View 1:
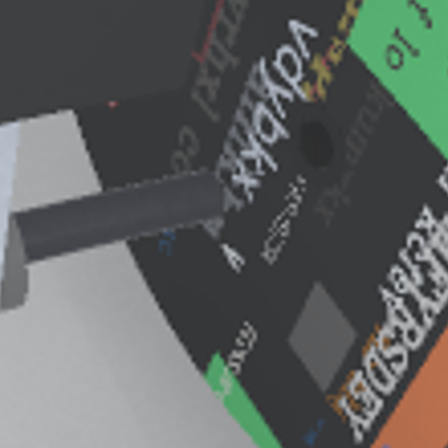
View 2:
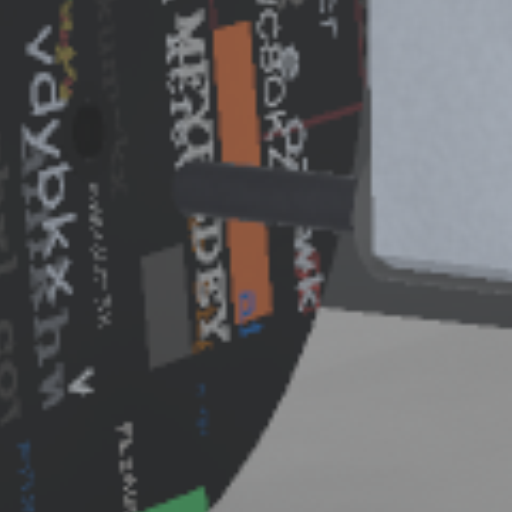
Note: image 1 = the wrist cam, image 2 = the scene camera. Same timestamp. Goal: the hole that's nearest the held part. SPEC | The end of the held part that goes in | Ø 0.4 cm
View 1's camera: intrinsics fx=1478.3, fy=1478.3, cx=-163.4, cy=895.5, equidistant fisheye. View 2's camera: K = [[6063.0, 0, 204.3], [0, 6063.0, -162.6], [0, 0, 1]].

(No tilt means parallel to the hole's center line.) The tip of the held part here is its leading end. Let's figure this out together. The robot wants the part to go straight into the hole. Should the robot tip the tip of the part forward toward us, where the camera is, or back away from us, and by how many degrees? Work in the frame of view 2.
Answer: Forward toward us, 4 degrees.
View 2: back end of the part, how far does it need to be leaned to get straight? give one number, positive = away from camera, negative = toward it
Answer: +4°
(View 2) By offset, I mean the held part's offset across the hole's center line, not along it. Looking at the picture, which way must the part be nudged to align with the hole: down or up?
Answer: Up
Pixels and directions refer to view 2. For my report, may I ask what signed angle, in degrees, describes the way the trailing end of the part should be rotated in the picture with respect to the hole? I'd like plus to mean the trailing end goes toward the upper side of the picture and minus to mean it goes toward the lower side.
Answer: +5°
